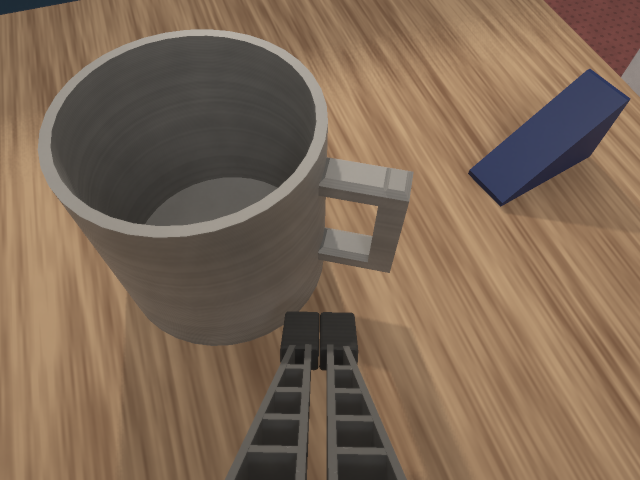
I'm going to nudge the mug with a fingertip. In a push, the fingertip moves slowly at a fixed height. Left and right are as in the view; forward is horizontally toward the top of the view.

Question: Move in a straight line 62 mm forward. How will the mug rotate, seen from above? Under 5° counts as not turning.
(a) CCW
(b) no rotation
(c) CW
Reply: a
